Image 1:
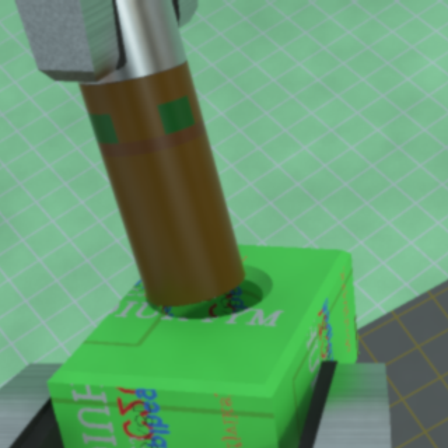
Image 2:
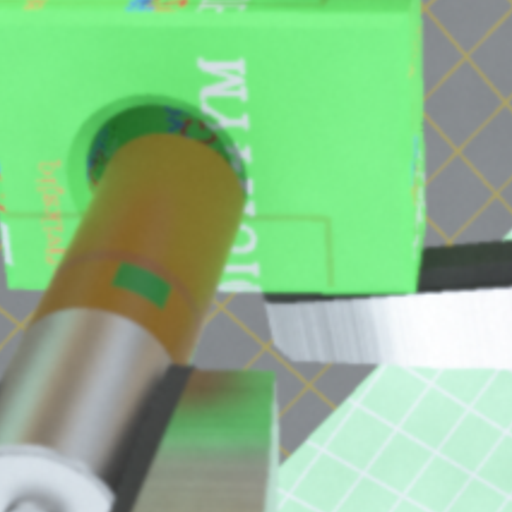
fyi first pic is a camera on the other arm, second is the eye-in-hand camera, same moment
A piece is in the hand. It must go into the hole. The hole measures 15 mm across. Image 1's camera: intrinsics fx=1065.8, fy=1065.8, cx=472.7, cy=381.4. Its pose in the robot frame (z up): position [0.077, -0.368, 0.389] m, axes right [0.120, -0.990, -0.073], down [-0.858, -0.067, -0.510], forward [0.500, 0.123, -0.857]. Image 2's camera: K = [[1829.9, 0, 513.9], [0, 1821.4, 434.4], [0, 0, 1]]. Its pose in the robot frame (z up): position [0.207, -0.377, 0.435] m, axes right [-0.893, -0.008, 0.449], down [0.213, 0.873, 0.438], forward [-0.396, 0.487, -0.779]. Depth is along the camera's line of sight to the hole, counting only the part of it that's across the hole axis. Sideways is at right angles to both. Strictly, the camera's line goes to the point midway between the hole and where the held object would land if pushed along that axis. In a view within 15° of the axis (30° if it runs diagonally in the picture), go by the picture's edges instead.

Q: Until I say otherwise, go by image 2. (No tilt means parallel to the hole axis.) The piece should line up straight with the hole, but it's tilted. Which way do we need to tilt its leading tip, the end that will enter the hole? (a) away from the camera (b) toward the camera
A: a
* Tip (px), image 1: [197, 287]
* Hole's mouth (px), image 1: [209, 289]
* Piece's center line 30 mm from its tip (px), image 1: [135, 77]
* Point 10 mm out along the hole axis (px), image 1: [200, 225]
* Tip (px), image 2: [174, 195]
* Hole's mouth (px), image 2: [157, 180]
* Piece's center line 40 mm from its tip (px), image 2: [69, 440]
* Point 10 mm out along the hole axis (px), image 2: [137, 218]
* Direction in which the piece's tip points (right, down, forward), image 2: [0.07, -0.61, 0.79]
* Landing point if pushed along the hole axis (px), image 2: [177, 190]
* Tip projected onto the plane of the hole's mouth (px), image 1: [198, 295]
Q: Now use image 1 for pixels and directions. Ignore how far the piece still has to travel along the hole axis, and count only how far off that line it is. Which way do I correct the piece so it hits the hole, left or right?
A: right
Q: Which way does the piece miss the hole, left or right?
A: left
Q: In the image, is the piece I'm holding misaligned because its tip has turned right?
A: Yes
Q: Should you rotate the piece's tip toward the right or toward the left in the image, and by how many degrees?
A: Toward the left, 7°
